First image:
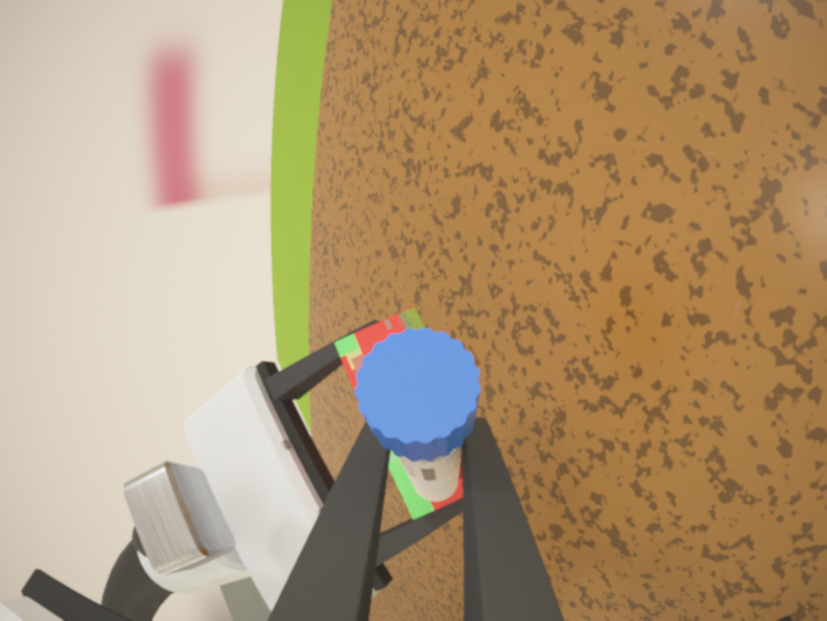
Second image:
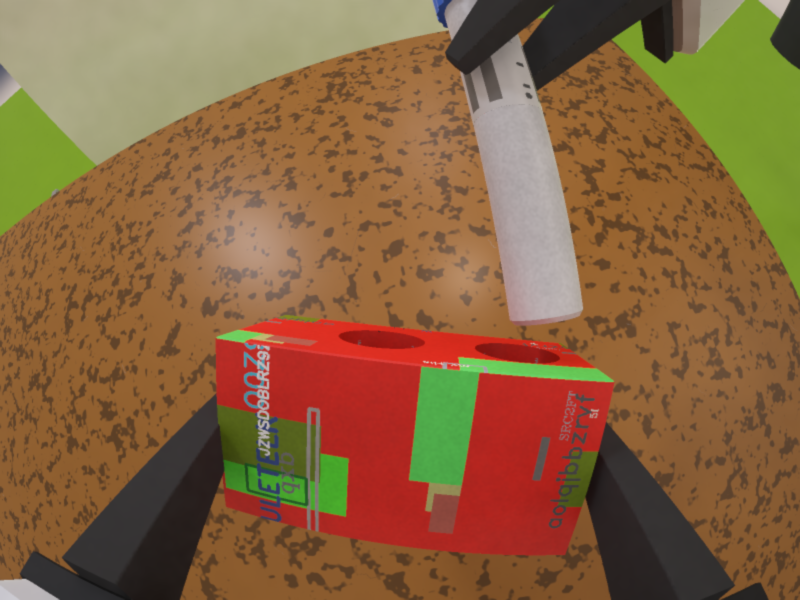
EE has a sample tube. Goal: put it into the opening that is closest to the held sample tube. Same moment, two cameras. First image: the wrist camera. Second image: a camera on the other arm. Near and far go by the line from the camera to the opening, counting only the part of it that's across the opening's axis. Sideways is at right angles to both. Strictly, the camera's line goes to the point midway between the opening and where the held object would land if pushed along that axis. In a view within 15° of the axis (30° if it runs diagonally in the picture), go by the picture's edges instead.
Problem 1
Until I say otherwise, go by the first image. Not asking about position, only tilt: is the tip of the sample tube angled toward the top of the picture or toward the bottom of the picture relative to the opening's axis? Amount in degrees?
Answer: down, 15°
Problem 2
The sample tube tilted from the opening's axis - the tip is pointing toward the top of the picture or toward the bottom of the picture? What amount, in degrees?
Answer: down, 15°
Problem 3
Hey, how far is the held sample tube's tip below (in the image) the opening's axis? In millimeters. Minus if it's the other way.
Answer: 6
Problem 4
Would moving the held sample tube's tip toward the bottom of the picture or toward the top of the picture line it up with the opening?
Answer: up
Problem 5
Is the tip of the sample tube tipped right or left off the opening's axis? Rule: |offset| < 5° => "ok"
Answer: ok
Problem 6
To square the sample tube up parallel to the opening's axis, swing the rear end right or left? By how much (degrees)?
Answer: right, 3°
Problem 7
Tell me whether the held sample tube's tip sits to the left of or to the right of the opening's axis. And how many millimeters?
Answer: left, 2 mm
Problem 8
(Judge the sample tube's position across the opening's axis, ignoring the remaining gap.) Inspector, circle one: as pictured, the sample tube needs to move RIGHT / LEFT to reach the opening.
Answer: Right
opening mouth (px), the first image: [441, 462]
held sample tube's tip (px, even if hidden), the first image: [435, 480]
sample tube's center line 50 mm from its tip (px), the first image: [428, 442]
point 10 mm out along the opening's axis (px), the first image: [442, 464]
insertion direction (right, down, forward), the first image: [0.03, 0.33, 0.95]
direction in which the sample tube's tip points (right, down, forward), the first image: [0.08, 0.55, 0.83]
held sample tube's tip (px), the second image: [547, 319]
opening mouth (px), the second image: [517, 352]
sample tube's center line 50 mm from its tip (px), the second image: [498, 83]
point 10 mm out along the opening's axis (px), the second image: [523, 304]
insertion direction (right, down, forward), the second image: [-0.09, 0.99, 0.10]
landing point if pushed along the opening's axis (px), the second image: [541, 358]
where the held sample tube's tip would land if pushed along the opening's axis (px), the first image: [435, 478]
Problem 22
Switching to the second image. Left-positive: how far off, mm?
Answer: -5 mm
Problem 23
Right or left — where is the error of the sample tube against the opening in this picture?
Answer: Right
